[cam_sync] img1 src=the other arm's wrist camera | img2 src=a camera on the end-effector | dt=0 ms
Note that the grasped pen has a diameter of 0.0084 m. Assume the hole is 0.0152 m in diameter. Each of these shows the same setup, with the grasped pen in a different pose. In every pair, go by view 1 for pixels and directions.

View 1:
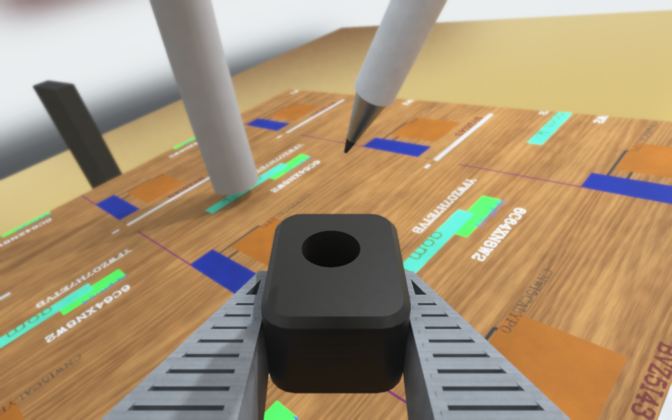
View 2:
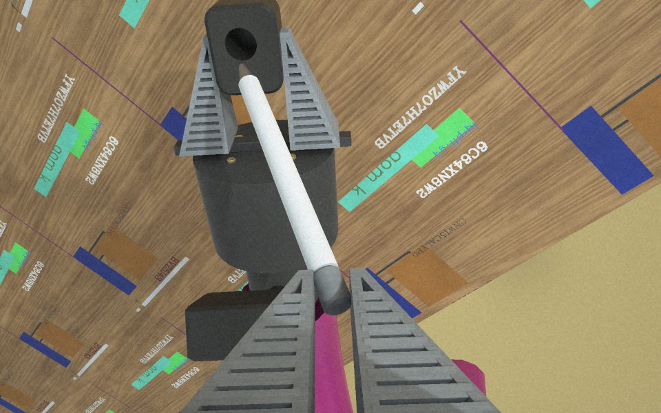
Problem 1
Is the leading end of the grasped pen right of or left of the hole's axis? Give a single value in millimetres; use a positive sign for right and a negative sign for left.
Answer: 3
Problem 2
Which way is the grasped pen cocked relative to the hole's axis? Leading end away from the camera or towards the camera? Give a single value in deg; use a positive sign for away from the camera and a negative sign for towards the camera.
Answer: 18.8
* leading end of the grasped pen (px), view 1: (345, 152)
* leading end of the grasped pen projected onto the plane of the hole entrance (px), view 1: (344, 248)

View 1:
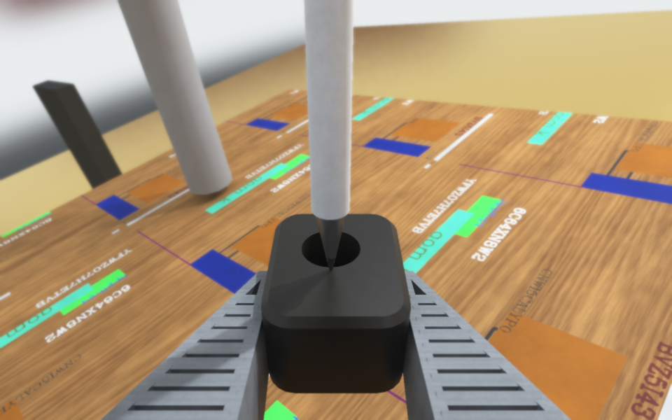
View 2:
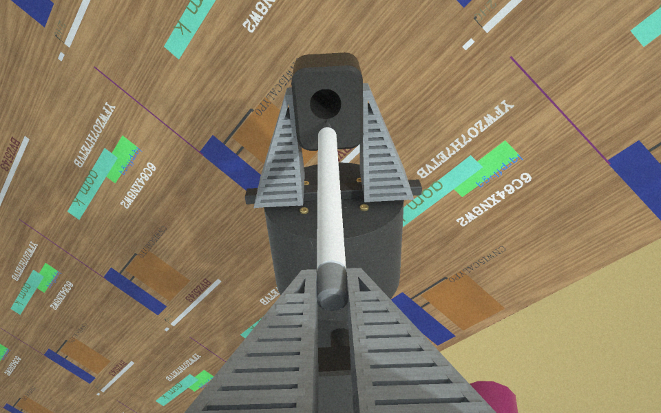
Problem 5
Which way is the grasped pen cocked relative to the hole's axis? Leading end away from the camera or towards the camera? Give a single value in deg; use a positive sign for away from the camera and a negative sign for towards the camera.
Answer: 0.0
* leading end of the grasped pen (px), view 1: (331, 269)
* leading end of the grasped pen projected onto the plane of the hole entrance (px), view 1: (331, 269)

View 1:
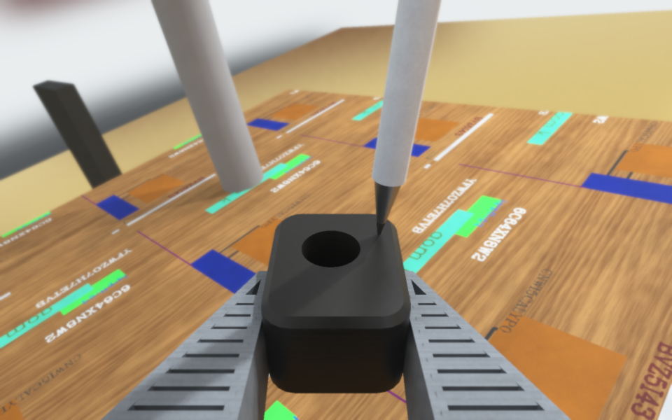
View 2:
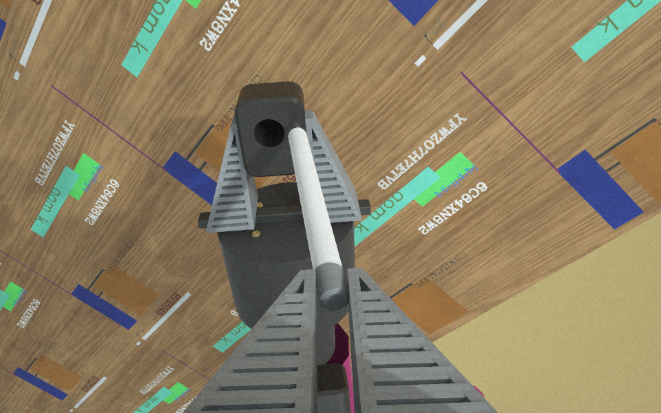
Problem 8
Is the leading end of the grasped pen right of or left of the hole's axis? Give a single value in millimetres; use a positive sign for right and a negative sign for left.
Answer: 12
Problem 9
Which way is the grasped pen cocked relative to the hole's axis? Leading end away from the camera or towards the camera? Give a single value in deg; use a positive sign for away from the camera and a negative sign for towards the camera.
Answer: 0.1
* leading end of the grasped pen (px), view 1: (378, 234)
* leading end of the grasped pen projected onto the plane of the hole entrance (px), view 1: (378, 234)
